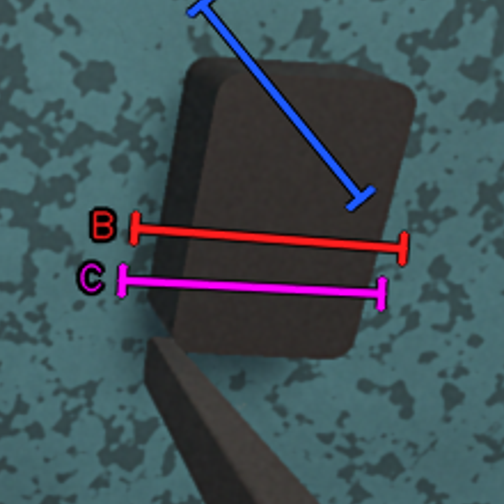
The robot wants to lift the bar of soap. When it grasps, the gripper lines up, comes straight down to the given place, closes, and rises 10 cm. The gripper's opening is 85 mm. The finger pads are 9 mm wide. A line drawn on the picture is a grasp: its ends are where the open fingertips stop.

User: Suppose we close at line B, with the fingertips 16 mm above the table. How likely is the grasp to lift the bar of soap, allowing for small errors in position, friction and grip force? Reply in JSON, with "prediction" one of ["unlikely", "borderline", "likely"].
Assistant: {"prediction": "likely"}
